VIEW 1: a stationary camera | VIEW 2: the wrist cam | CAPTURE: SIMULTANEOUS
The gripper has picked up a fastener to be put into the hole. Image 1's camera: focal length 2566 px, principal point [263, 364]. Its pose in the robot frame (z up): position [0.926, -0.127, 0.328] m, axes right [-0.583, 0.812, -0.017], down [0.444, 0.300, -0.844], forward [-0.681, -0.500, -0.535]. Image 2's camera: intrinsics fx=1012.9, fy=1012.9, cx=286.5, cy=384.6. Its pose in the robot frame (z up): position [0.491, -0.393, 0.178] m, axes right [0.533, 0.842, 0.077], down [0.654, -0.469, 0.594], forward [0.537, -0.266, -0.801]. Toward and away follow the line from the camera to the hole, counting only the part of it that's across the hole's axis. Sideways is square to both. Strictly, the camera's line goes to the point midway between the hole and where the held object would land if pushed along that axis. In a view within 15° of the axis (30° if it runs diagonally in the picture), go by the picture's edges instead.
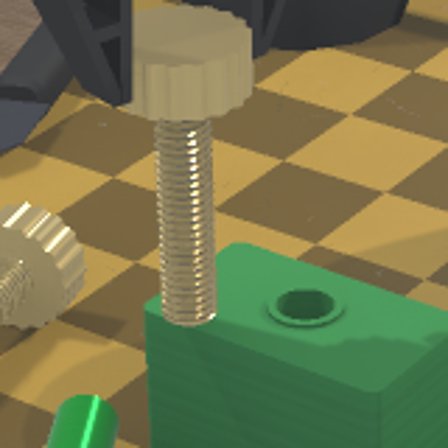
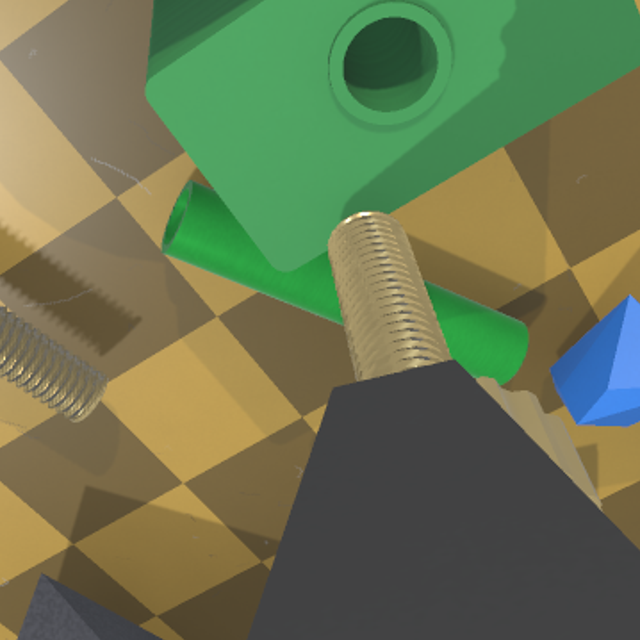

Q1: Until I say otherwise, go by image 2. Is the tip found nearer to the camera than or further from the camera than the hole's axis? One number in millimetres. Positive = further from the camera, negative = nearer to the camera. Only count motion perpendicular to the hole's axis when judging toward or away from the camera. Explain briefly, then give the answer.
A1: Image 2: tip at [367, 245], hole at [390, 65]
Image 1: tip at [189, 312], hole at [305, 304]
Let g be the gap along the axis, d the offset away from image 2's camera, and s the offset to the right in image 2
s ≈ -11.4 mm
In image 2 it looks 21.0 mm out along the axis: 0.37 g + 0.92 d + 0.1 s = 21.0
In image 1 it looks -1.4 mm out along the axis: 0.86 g - 0.36 d - 0.37 s = -1.4
Solving: g = 3.0 mm, d = 22.8 mm
=> 22.8
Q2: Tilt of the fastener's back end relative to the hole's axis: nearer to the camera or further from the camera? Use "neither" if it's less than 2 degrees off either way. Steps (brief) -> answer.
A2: Tip at [367, 245]
20 mm back along its center line: [388, 320]
If it were straight, that would be at [388, 320]
The difference has a component of 0.0 px further from the camera
At about 6.37 px/mm, that's 0.0 / 6.37 = 0.0 mm
Its back end leans asin(0.0 / 20) = 0° that way
=> neither
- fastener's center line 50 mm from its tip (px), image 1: [181, 98]
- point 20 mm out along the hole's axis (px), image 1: [304, 222]
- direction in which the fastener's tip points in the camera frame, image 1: [0.02, 0.84, 0.54]
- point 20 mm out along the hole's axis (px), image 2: [417, 124]
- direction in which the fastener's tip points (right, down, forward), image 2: [-0.08, -0.59, 0.80]
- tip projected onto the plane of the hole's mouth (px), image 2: [364, 236]
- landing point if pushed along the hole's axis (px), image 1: [190, 324]
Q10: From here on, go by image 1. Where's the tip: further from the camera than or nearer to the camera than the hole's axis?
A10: nearer
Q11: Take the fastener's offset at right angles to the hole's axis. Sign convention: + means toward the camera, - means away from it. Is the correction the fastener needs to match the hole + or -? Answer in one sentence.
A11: The correction is -.
